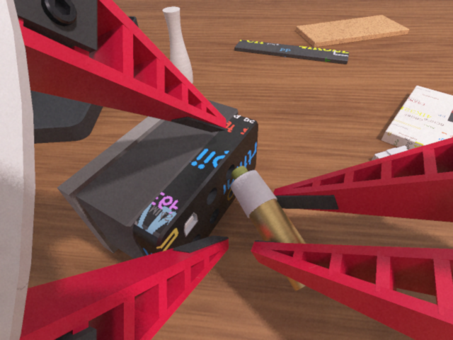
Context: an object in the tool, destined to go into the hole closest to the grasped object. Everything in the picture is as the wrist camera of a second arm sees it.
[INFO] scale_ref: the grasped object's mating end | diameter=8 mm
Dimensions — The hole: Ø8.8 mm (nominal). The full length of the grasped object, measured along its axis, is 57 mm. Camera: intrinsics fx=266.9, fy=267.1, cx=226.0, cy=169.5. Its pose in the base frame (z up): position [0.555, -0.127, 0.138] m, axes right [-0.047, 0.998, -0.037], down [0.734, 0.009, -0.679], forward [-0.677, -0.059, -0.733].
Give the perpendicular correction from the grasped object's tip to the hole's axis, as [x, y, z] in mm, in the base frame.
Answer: [-0.6, 0.3, -4.2]
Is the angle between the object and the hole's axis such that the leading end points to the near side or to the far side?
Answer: far side
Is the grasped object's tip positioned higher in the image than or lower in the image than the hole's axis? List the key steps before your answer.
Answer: Leading end at (237, 170), hole at (230, 172)
Gap along the axis ≈ 4.7 mm
Pushed straight in, it lands at (229, 167)
Its miss has a component of 4.1 px toward the top of the picture
Scale that way ≈ 2.01 px/mm
Offset = 4.1 / 2.01 = 2.0 mm
=> higher
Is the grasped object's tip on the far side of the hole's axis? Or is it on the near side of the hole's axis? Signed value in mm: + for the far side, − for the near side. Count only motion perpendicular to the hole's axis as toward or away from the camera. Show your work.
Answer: Leading end at (237, 170), hole at (230, 172)
Gap along the axis ≈ 4.7 mm
Pushed straight in, it lands at (229, 167)
Its miss has a component of 2.7 px to the near side
Scale that way ≈ 0.72 px/mm
Offset = 2.7 / 0.72 = 3.8 mm
=> -3.8
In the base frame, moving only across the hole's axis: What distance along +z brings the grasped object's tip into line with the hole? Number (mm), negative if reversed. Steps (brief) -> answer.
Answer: Move toward the bottom of the picture ≈ 2.0 mm, along [0.69, -0.37, -0.62]
Move to the far side ≈ 3.8 mm, along [-0.54, 0.29, -0.79]
z: 2.0 × -0.62 + 3.8 × -0.79 = -4.2 mm
=> -4.2
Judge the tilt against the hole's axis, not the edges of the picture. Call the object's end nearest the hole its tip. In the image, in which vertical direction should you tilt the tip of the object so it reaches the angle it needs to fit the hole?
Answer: Down
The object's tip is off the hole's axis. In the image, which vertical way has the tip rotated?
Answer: Up
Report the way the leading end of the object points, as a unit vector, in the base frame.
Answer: [-0.81, -0.52, 0.25]
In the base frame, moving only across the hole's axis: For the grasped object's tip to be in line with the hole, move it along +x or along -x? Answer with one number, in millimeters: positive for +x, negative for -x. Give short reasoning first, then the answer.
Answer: Move toward the bottom of the picture ≈ 2.0 mm, along [0.69, -0.37, -0.62]
Move to the far side ≈ 3.8 mm, along [-0.54, 0.29, -0.79]
x: 2.0 × 0.69 + 3.8 × -0.54 = -0.7 mm
=> -0.7
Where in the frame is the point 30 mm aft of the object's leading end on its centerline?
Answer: (272, 223)
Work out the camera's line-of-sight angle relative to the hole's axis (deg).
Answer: 69 degrees
